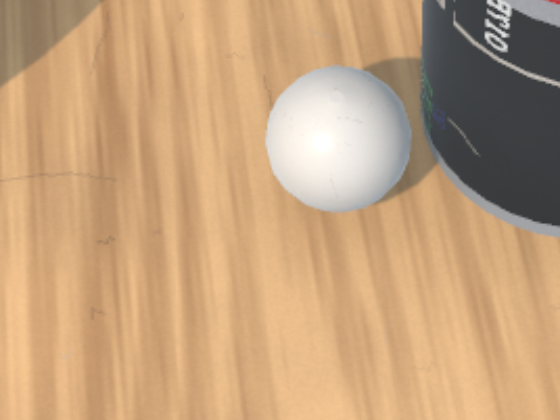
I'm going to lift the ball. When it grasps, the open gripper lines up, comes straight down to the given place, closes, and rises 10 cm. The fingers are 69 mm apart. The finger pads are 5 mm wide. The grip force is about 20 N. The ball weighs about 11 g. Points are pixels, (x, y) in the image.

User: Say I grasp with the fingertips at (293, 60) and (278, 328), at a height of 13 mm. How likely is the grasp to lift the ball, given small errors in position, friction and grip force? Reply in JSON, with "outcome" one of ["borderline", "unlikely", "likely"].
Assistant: {"outcome": "borderline"}
